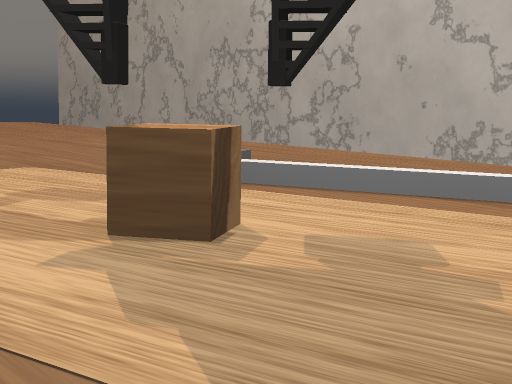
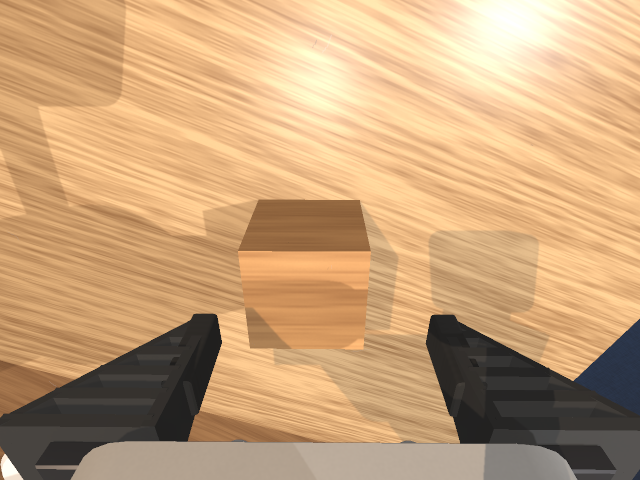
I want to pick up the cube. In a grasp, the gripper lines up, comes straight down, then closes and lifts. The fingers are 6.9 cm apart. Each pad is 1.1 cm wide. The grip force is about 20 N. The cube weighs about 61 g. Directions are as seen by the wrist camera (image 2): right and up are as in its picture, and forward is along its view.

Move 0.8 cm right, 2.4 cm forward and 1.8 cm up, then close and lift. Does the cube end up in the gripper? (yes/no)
no

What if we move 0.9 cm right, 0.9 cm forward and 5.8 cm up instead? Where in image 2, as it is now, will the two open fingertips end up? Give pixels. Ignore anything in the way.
[251, 162] and [444, 162]
